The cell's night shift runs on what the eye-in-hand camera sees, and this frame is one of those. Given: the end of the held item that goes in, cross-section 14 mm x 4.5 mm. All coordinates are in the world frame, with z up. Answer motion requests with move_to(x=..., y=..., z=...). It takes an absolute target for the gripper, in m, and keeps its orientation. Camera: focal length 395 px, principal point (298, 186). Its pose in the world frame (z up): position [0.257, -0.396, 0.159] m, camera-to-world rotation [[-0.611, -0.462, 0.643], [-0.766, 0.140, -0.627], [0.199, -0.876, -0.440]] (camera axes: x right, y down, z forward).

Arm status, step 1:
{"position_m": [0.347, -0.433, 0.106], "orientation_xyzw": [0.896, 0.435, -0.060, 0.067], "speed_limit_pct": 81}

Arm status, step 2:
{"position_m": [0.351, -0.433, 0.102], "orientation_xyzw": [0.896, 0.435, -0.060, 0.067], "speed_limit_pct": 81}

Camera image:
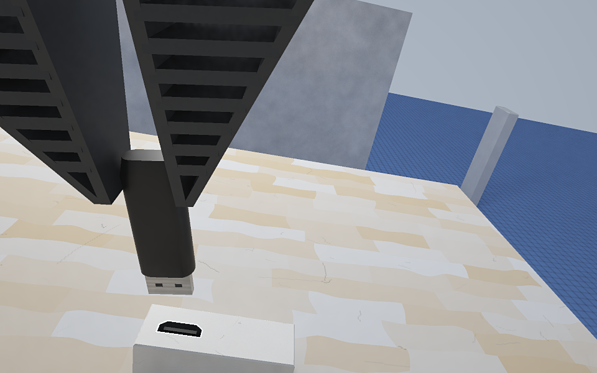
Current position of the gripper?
[0.351, -0.433, 0.102]
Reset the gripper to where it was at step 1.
move_to(x=0.347, y=-0.433, z=0.106)
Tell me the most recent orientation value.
[0.896, 0.435, -0.060, 0.067]
